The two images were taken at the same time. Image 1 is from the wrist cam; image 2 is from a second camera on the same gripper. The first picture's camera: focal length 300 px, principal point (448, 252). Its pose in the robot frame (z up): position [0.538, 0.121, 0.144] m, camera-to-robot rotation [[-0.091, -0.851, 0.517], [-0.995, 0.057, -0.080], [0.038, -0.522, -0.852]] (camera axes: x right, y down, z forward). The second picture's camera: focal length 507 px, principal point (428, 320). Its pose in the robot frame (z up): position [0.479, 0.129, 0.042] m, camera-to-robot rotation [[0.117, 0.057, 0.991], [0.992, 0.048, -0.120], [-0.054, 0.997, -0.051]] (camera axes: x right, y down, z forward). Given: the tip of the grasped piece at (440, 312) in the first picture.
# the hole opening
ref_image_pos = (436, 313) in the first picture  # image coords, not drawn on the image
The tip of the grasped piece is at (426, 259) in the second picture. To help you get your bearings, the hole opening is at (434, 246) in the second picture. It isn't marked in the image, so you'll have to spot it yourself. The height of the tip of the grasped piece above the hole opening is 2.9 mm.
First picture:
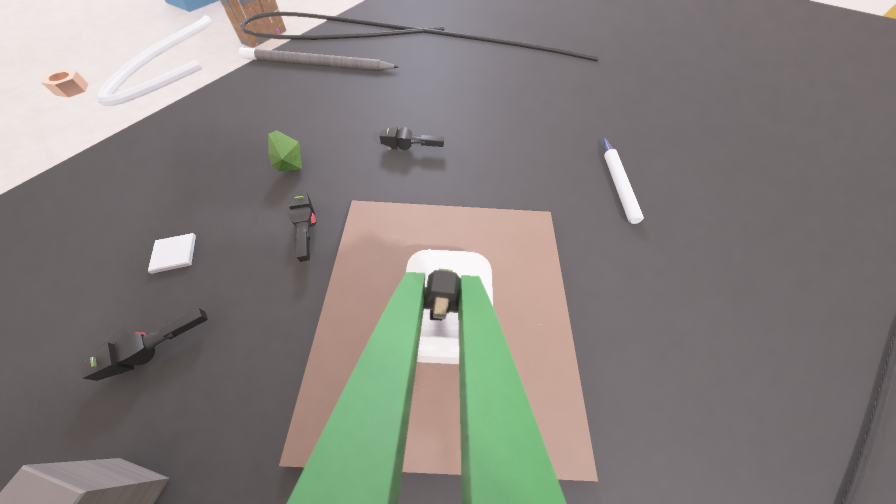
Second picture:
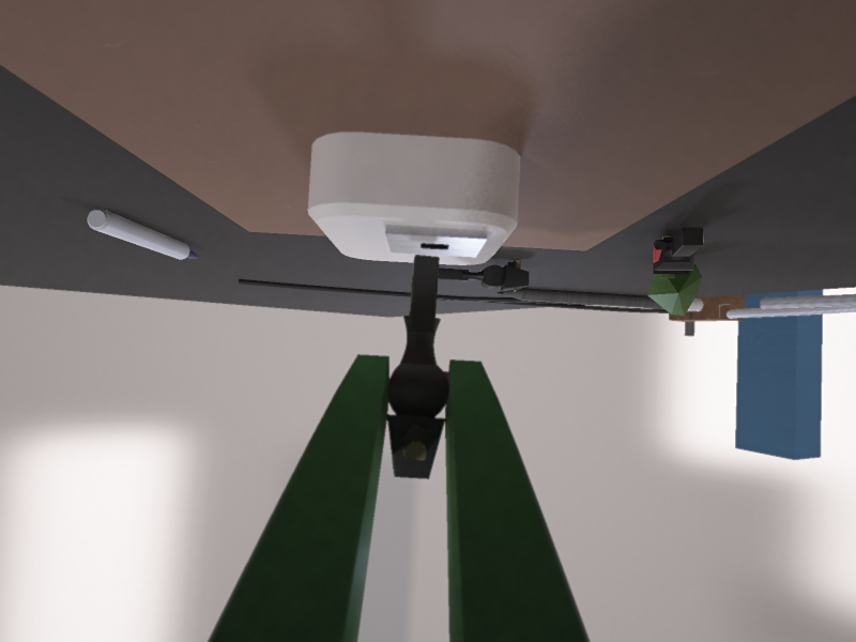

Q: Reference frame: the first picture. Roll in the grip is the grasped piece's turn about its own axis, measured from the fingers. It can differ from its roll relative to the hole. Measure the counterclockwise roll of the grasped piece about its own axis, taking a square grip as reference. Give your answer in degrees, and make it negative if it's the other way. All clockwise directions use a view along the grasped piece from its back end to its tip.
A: -4
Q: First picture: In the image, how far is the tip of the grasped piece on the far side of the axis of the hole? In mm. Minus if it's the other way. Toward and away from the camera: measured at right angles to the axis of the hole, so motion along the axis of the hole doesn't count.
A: -0.6
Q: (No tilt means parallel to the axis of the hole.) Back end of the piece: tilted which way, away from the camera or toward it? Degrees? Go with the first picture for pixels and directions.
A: Toward the camera, 8°
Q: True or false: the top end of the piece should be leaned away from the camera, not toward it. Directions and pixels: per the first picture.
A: True
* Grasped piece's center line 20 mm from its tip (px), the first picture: (441, 301)
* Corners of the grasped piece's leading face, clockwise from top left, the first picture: (435, 306), (447, 307), (445, 319), (433, 318)
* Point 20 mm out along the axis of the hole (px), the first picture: (436, 295)
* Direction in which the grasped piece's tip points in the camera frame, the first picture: [-0.05, 0.39, 0.92]
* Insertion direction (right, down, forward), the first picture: [-0.04, 0.52, 0.85]
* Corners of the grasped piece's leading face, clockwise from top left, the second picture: (414, 254), (439, 256), (437, 264), (413, 261)
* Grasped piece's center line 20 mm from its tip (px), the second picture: (419, 355)
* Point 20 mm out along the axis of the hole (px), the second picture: (429, 342)
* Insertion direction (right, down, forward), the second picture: [0.05, -1.00, 0.05]
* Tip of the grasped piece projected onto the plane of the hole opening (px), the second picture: (427, 245)
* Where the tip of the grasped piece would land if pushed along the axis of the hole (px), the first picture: (440, 315)
